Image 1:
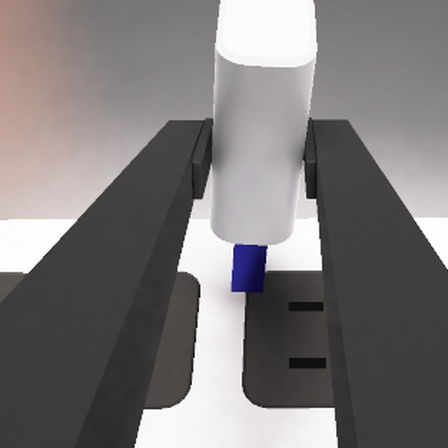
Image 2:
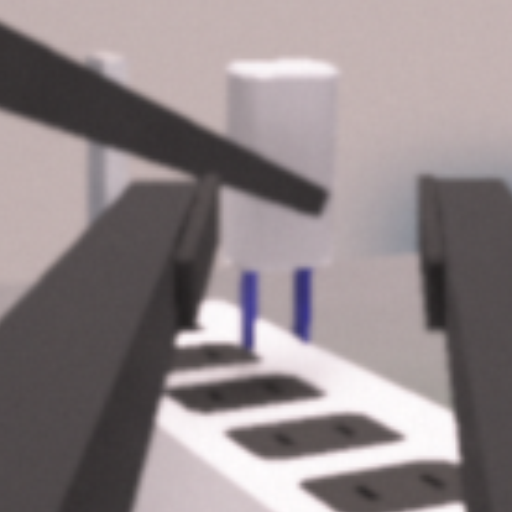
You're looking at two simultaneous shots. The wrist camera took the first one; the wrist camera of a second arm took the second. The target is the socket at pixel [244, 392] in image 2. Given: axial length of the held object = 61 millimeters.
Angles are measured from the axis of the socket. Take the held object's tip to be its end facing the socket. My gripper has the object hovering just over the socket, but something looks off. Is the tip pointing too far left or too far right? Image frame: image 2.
Too far left.
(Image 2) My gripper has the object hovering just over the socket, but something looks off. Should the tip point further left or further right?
Further right.
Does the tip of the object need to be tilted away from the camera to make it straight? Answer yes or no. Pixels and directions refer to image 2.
no
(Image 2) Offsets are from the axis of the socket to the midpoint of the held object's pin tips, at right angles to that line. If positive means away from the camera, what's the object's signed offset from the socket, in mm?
+15.5 mm
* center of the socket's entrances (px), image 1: (306, 333)
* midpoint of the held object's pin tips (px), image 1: (248, 264)
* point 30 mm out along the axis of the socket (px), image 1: (308, 232)
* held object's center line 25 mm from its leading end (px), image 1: (254, 177)
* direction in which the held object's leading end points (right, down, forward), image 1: [-0.08, 0.80, 0.59]
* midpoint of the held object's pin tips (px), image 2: (274, 344)
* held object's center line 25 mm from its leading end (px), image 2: (277, 231)
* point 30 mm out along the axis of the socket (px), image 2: (243, 248)
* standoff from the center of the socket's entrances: 6.3 mm
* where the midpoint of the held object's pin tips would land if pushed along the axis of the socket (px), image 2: (274, 373)
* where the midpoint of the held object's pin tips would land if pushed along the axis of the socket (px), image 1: (248, 284)
